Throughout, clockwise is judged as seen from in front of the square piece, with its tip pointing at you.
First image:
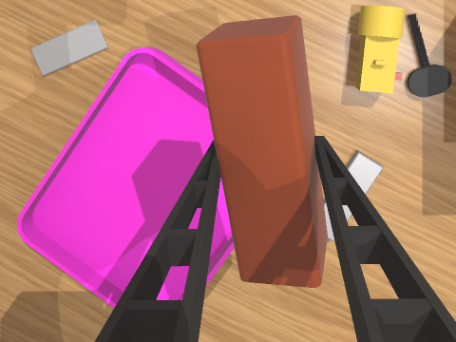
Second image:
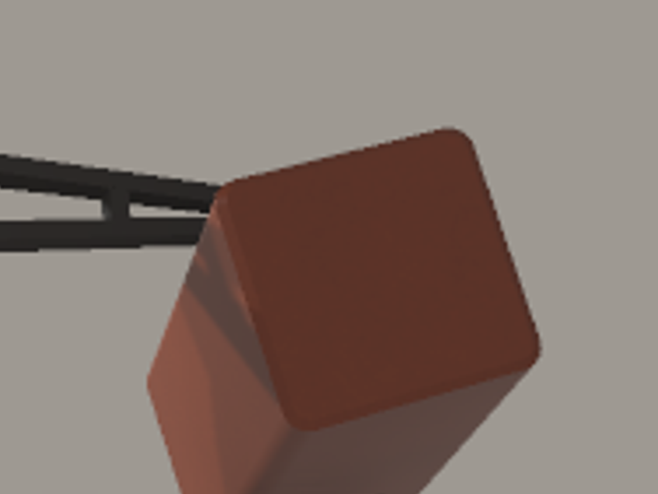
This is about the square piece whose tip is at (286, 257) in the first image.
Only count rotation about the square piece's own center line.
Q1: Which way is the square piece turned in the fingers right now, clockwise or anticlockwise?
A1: Anticlockwise
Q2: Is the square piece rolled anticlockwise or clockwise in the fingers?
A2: Anticlockwise
